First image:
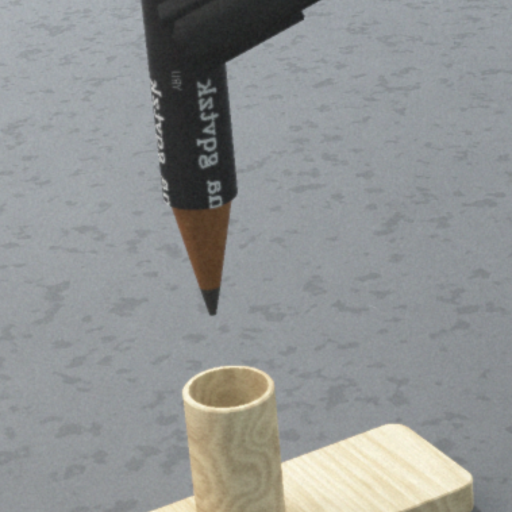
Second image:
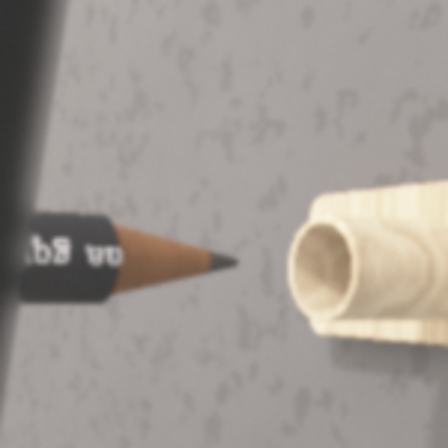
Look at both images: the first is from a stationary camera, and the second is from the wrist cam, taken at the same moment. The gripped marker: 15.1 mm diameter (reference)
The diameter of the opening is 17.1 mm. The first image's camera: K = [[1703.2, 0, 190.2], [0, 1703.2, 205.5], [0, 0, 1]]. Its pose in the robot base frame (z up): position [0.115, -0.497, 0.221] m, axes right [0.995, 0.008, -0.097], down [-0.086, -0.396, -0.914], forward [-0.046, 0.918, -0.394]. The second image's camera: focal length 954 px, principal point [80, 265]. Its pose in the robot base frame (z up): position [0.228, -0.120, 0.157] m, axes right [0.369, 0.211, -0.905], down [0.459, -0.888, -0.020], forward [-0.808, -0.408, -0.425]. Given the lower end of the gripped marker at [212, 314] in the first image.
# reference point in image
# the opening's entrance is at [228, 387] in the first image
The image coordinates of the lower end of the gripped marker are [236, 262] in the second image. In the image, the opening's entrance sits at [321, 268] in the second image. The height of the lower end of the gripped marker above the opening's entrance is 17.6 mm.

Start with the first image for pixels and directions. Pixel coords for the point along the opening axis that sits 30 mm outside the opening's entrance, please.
[215, 259]
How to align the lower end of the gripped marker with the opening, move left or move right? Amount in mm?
Right, 2 mm
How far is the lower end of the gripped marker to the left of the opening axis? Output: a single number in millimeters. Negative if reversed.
2
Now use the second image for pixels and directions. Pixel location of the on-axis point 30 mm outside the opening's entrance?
[180, 264]
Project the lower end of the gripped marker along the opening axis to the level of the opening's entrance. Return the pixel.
[315, 264]
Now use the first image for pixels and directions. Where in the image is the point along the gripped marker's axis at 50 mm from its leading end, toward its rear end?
[189, 86]
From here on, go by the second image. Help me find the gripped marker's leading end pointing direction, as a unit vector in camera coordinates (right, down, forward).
[0.91, 0.02, 0.42]
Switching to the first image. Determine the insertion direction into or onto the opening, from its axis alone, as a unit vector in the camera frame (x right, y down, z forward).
[0.10, 0.91, 0.39]
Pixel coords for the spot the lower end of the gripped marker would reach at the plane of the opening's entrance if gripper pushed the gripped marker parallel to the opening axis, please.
[220, 388]
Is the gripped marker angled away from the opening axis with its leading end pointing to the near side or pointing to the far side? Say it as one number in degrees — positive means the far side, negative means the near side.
0.1
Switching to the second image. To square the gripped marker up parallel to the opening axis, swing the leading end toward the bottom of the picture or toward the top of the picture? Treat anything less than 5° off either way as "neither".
neither
